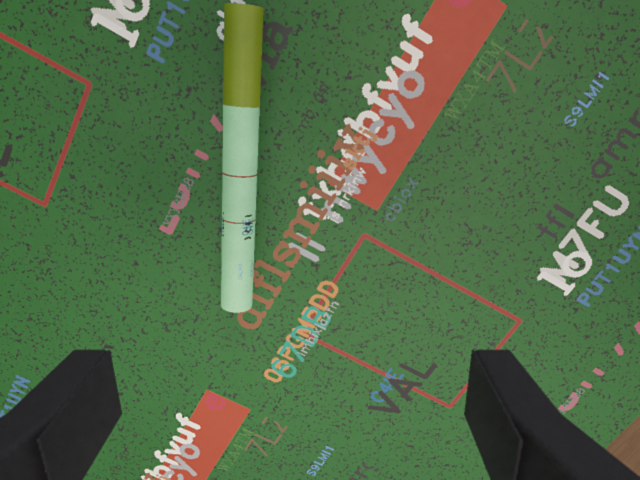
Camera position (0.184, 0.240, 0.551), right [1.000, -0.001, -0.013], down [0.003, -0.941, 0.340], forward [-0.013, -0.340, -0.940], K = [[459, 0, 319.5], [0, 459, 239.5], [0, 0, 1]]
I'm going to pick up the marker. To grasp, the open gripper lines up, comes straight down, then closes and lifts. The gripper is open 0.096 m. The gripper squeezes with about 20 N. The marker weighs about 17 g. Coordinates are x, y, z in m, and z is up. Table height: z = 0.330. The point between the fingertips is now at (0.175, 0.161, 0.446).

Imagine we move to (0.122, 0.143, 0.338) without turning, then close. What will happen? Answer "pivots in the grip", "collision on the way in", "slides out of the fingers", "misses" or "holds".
holds
